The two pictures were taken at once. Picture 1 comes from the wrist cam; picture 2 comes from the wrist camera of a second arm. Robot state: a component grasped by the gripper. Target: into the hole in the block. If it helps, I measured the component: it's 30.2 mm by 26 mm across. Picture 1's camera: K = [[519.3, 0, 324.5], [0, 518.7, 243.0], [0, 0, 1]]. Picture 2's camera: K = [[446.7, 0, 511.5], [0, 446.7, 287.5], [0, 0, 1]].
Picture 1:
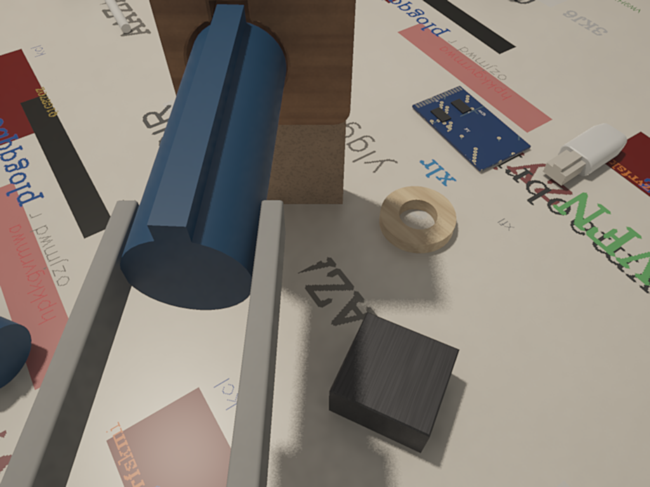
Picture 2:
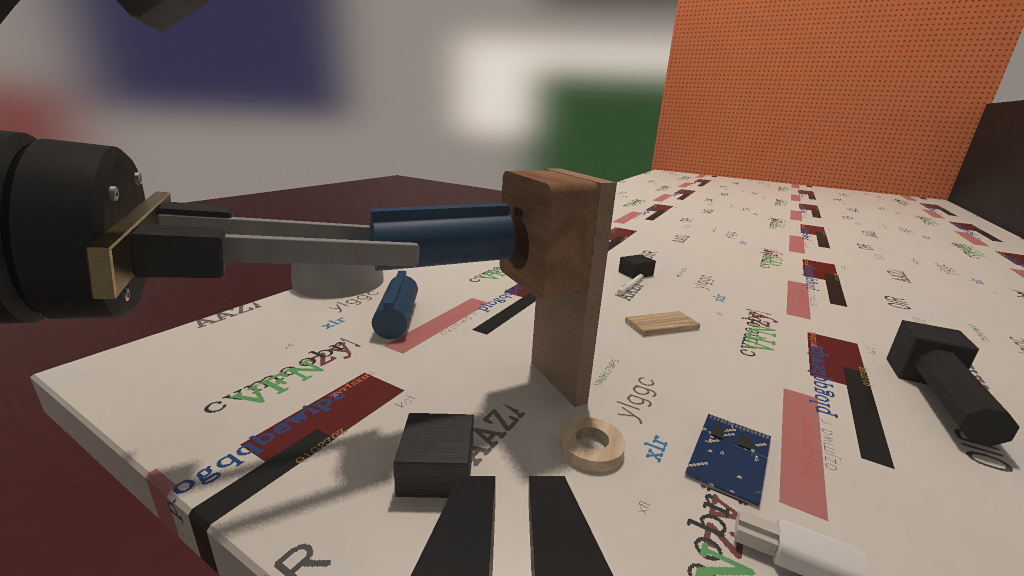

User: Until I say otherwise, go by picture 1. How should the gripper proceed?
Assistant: Tilt the component's rear end 3° right, pivoting on its tip. Shift the component 5.6 mm away from the camera. Then push it straight in.
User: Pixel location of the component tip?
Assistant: (239,63)
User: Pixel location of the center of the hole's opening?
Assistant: (237,63)
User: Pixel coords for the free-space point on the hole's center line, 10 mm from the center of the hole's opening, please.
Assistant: (234,85)
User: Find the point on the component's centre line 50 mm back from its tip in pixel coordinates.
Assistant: (206,200)
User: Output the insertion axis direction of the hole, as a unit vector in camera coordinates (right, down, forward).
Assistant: [0.00, -0.81, 0.59]
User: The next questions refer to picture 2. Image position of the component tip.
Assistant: (505,235)
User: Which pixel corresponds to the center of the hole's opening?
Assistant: (515,242)
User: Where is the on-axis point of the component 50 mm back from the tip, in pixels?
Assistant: (415,241)
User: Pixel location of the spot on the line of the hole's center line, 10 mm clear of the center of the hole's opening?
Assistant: (499,243)
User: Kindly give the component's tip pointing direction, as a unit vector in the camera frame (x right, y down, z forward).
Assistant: [0.92, -0.11, 0.38]
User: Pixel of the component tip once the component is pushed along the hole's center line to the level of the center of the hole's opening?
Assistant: (517,234)
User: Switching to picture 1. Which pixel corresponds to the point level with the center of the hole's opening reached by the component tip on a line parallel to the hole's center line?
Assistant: (242,48)
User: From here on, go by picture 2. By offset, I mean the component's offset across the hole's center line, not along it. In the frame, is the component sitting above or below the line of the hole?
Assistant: Above
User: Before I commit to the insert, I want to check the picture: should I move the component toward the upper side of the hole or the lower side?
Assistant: Move it toward the lower side in the picture.
